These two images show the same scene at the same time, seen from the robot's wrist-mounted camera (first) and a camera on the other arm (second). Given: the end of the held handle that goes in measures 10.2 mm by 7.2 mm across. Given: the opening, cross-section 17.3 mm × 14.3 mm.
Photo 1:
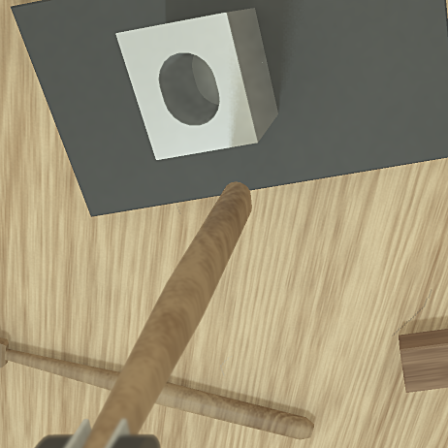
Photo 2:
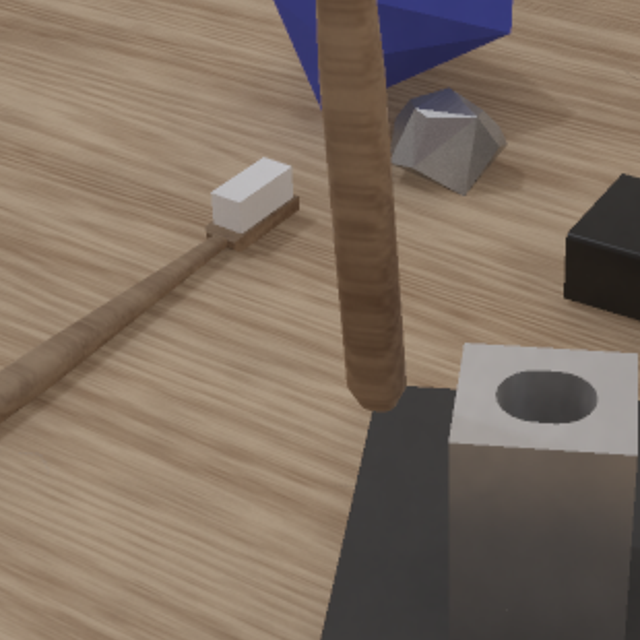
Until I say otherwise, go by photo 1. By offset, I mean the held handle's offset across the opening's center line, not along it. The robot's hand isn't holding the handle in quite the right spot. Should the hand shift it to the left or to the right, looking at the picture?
It should shift it to the left.
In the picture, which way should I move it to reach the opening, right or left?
left
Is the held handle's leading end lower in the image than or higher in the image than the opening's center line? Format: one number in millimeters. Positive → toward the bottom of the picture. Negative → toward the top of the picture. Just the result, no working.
26.7
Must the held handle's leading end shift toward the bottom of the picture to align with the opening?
No
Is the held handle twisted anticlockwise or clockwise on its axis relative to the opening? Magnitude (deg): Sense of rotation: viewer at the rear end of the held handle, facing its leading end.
9° clockwise
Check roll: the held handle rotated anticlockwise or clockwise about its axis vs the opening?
Clockwise
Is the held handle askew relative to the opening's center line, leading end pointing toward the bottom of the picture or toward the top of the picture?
Up
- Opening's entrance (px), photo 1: (189, 90)
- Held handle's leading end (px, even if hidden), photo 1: (240, 195)
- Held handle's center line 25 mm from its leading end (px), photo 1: (222, 229)
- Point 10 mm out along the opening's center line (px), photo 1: (179, 95)
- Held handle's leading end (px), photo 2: (378, 403)
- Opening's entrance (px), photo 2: (546, 396)
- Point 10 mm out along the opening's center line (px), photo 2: (548, 348)
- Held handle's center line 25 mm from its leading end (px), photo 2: (368, 278)
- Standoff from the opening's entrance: 0.9 mm
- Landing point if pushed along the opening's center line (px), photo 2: (378, 407)
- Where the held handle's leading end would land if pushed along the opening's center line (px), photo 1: (241, 194)
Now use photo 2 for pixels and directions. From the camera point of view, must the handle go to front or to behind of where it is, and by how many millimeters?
To behind, 3.4 mm
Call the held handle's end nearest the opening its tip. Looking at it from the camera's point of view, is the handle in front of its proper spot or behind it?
front
